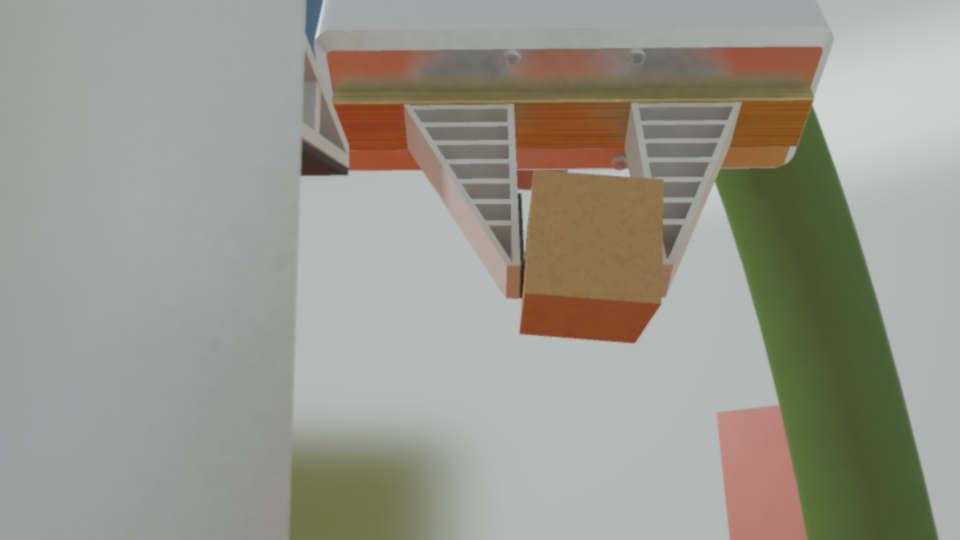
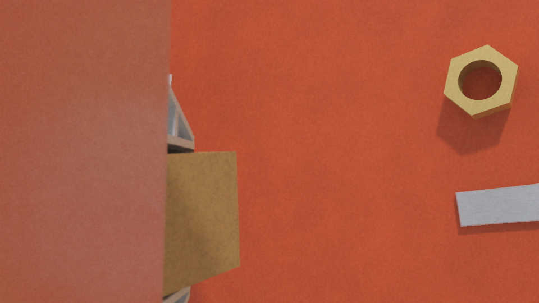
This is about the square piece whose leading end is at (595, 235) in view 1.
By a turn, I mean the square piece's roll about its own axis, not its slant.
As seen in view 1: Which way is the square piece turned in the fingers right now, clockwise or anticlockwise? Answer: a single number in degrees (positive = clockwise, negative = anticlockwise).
5
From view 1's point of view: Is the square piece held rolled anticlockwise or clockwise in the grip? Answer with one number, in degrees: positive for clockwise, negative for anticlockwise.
5
